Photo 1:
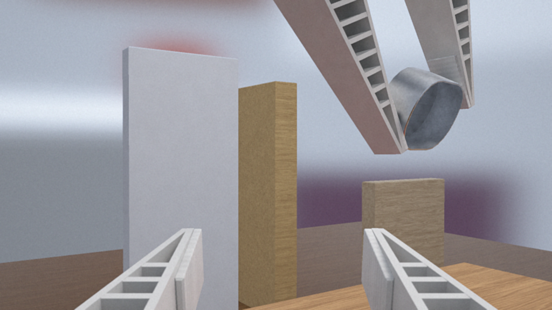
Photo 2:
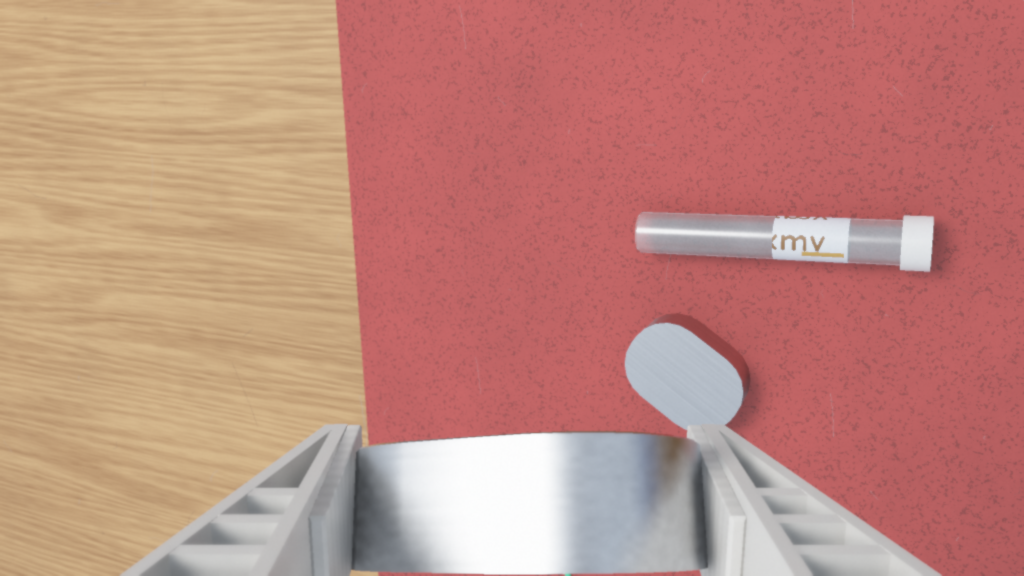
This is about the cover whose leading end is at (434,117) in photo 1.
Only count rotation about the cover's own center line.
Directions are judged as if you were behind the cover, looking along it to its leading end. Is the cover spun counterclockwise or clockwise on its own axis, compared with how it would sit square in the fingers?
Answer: counterclockwise
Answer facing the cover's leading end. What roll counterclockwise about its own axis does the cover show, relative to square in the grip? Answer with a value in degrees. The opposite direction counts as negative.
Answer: -28
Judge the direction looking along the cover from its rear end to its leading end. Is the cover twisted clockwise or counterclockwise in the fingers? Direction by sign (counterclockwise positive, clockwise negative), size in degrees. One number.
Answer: 28
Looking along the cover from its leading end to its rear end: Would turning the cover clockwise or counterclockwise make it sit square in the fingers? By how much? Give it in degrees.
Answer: counterclockwise, 28°
